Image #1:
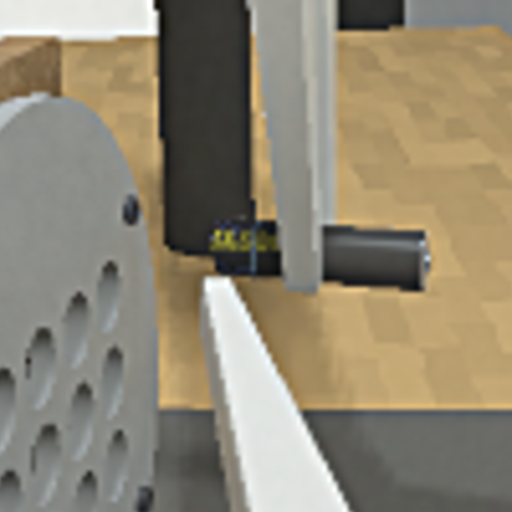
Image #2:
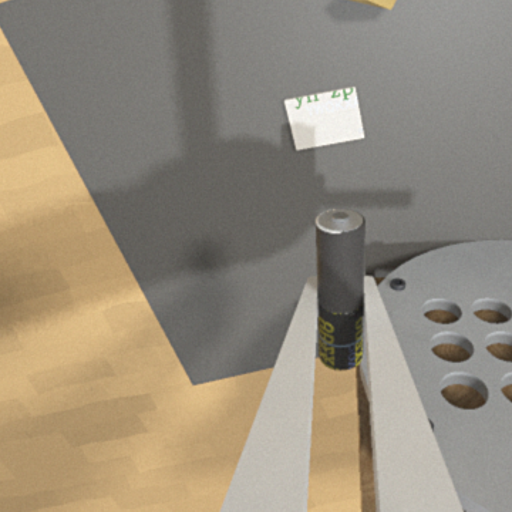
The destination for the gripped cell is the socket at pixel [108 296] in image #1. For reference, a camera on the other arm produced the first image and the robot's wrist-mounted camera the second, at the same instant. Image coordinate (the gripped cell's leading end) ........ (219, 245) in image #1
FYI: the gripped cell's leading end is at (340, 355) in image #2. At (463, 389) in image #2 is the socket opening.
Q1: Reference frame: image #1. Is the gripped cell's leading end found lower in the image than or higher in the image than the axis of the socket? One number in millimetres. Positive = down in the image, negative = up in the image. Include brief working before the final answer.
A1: Tip at (219, 245), socket at (108, 296)
Gap along the axis ≈ 15.1 mm
Pushed straight in, it lands at (161, 241)
Its miss has a component of 59.6 px up in the image
Scale that way ≈ 4.22 px/mm
Offset = 59.6 / 4.22 = 14.1 mm
Answer: -14.1
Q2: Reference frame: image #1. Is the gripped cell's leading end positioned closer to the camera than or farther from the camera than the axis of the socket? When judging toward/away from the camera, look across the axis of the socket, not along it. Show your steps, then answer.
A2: Image #1: tip at (219, 245), socket at (108, 296)
Image #2: tip at (340, 355), socket at (463, 389)
Let g be the gap along the axis, d the offset away from image #1's camera, and s the offset downward in image #1
s ≈ -14.1 mm
In image #1 it looks 26.7 mm out along the axis: 0.95 g + 0.32 d + 0.01 s = 26.7
In image #2 it looks -39.3 mm across the axis (right is positive): -1.0 d + 0.05 s = -39.3
Solving: g = 15.3 mm, d = 38.6 mm
Answer: Farther
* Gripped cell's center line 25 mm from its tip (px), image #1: (319, 253)
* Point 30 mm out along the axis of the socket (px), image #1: (237, 309)
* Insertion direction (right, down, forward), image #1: [-0.92, -0.01, 0.39]
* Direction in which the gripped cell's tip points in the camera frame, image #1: [-0.92, -0.01, 0.39]
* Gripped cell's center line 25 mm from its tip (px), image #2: (340, 291)
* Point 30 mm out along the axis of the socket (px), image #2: (472, 318)
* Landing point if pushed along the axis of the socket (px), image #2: (341, 389)
